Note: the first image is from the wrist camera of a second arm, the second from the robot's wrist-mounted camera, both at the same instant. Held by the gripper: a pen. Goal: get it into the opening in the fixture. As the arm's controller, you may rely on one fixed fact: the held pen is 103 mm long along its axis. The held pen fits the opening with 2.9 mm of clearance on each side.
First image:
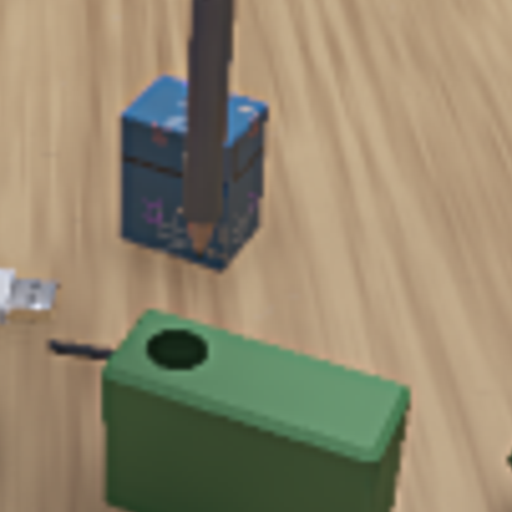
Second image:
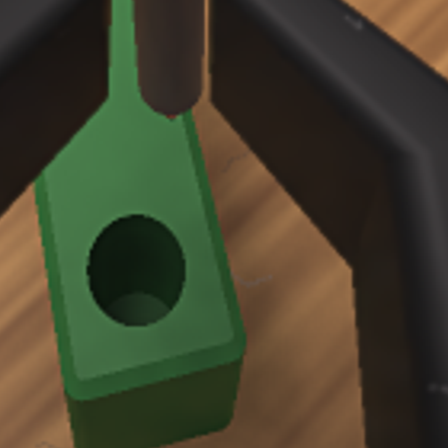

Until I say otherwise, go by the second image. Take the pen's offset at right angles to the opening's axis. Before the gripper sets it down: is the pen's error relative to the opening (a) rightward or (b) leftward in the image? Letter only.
a
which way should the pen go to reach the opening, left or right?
left
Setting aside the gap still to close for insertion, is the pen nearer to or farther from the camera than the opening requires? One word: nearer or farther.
farther
